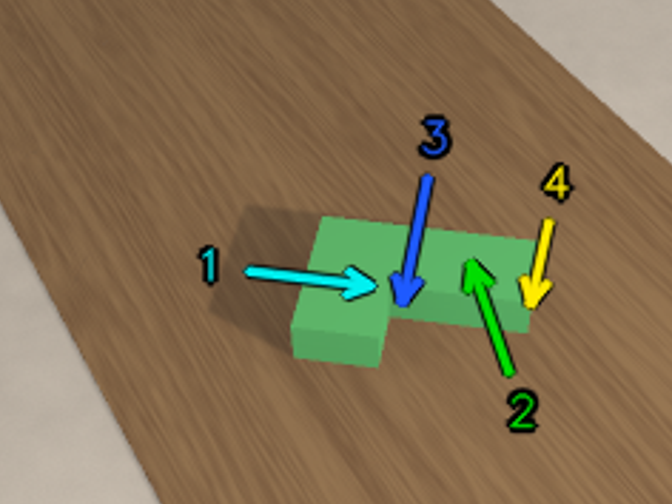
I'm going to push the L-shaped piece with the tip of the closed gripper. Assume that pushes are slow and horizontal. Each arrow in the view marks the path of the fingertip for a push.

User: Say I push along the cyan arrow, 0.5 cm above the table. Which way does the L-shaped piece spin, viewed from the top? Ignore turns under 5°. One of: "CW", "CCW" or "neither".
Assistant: neither
